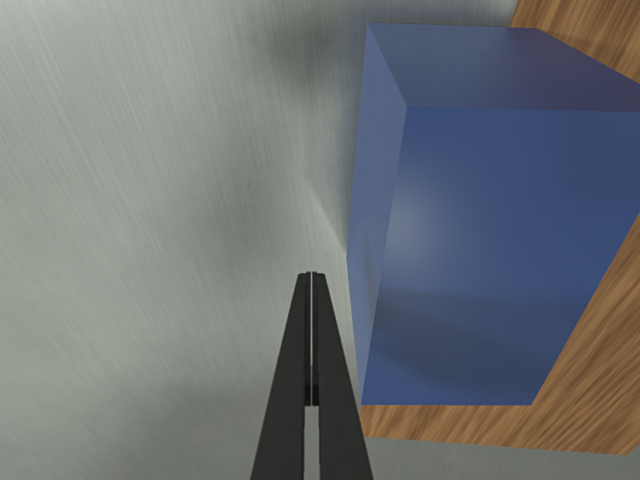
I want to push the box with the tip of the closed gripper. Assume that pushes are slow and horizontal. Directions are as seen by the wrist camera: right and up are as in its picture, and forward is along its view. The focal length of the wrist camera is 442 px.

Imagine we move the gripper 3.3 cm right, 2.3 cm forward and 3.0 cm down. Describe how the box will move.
It slides, and turns counterclockwise by about 15° (seen from above).

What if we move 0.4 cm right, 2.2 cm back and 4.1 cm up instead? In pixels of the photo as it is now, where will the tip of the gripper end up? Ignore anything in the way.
(325, 127)

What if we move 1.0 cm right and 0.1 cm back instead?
(344, 282)
